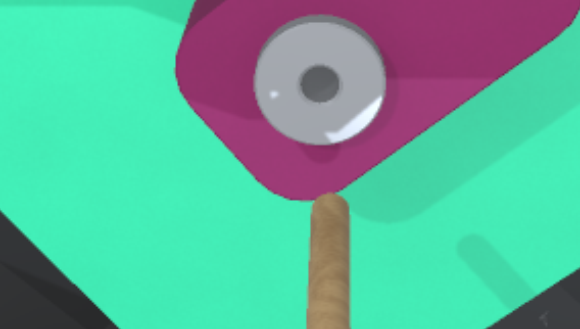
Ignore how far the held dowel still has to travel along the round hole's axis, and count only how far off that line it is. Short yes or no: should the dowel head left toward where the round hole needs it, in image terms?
Yes
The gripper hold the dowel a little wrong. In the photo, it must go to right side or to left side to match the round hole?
Left side
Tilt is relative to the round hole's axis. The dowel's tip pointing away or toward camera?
toward
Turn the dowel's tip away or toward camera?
away
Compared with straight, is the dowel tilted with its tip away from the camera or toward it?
It's tilted with its tip toward the camera.
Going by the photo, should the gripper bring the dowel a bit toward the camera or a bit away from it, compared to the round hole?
A bit toward the camera, 14.6 mm.
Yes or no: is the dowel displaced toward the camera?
No
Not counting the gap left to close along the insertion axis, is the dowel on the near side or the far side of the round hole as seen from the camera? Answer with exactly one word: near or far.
far
